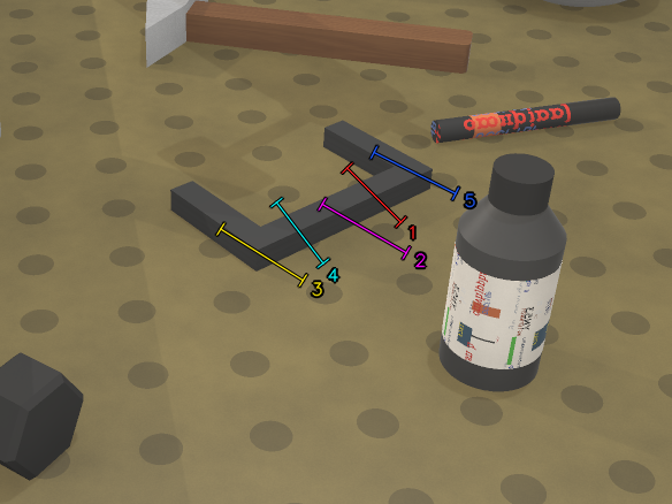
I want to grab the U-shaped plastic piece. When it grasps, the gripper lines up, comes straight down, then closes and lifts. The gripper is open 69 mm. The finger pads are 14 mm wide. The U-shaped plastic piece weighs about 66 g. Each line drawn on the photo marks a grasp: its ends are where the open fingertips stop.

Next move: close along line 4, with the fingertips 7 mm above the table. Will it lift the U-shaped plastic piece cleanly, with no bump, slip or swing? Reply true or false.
true
